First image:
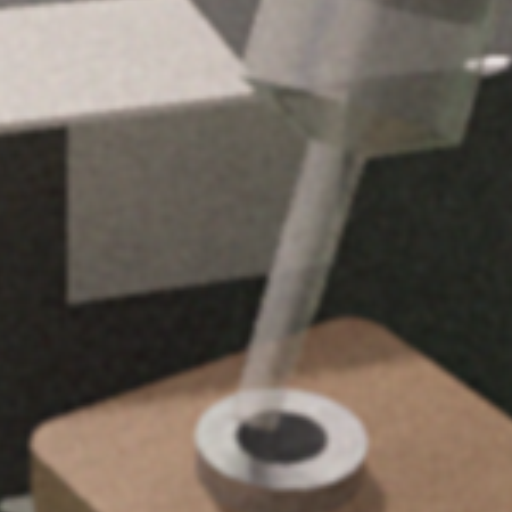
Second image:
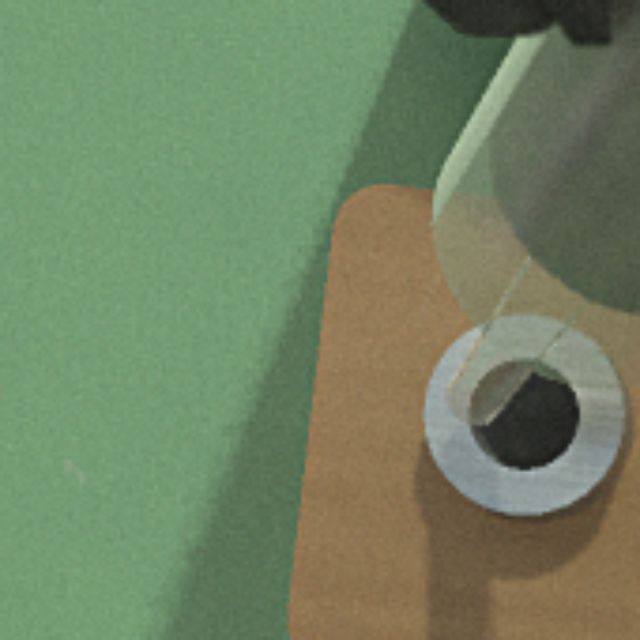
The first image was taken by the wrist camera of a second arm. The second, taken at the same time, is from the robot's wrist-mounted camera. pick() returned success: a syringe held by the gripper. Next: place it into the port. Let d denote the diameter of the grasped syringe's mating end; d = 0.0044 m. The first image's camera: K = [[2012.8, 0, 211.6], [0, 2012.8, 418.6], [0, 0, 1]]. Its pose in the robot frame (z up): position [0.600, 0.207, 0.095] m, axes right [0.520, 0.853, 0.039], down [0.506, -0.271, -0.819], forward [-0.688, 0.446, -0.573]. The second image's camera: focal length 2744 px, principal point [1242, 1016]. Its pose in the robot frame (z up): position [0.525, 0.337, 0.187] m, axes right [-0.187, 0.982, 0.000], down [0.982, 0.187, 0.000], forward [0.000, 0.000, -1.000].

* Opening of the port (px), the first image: [281, 437]
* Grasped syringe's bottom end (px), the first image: [253, 423]
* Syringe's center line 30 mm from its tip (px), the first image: [368, 46]
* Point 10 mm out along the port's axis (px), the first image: [289, 329]
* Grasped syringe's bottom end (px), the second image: [473, 399]
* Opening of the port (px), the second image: [524, 414]
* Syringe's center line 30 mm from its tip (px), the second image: [608, 211]
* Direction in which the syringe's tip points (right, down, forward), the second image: [-0.50, 0.17, 0.85]
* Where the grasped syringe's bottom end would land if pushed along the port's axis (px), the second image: [482, 407]
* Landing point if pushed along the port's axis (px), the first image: [251, 447]
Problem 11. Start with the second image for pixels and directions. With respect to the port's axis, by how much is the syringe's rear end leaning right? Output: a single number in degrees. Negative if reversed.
29.7
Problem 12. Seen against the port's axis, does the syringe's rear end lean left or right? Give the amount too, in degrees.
Right, 29.7°
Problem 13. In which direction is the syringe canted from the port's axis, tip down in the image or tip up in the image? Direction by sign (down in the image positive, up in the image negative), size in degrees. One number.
9.6
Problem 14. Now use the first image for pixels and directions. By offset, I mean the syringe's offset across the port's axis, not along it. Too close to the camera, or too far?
Too close.
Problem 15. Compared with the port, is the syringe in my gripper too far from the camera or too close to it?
It's too close to the camera.
